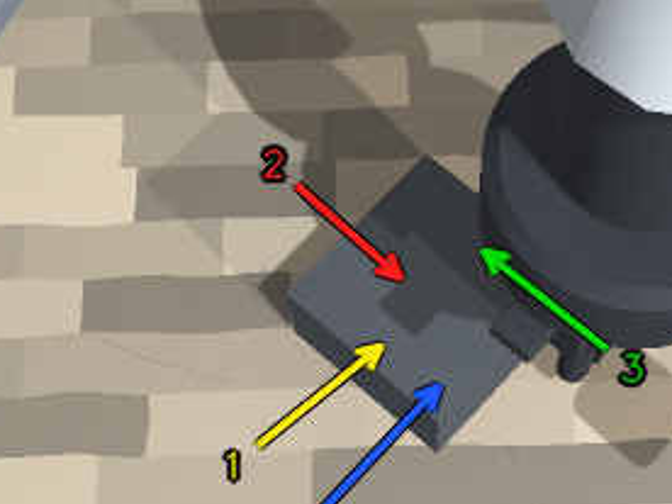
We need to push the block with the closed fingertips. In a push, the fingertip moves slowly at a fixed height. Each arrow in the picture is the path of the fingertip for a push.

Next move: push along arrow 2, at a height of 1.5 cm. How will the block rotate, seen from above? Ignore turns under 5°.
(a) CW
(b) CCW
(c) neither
c
